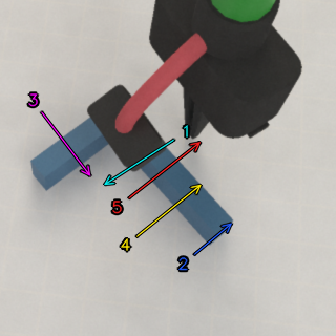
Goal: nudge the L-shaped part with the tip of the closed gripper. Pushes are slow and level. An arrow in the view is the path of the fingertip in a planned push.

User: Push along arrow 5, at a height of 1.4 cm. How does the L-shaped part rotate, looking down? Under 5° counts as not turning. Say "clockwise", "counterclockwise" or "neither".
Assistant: counterclockwise

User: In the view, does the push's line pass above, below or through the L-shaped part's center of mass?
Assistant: Below it

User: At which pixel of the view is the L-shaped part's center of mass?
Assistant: (132, 162)

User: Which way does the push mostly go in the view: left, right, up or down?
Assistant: right

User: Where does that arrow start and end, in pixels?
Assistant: From (129, 197) to (199, 142)
